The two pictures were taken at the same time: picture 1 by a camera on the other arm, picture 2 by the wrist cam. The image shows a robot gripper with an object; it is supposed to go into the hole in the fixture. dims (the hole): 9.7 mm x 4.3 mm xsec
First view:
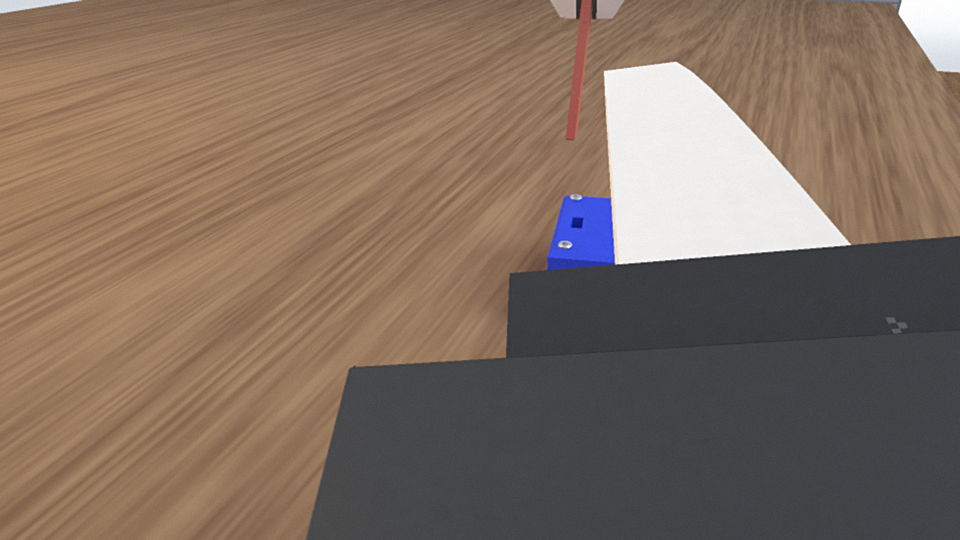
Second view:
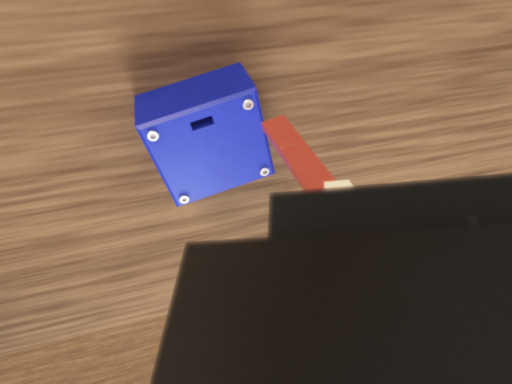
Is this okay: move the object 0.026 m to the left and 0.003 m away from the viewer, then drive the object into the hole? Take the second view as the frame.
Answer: Not yet. Tilt the object's back end 4° to the left and 4° toward the viewer, pivoting on its tip. Then make that move, and guide it straight in.
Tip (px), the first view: [571, 137]
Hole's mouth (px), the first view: [577, 222]
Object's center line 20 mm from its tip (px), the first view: [577, 86]
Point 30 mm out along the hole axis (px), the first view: [581, 147]
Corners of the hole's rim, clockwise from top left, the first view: [572, 216], [583, 217], [581, 228], [570, 227]
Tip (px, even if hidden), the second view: [272, 121]
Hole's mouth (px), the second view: [202, 123]
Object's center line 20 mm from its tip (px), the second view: [294, 152]
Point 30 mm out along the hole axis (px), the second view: [214, 163]
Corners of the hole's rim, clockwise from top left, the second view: [190, 123], [211, 116], [214, 124], [193, 131]
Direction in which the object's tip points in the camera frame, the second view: [-0.34, -0.65, 0.68]
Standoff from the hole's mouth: 0.025 m
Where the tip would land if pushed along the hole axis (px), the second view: [254, 93]
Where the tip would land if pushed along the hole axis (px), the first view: [568, 195]
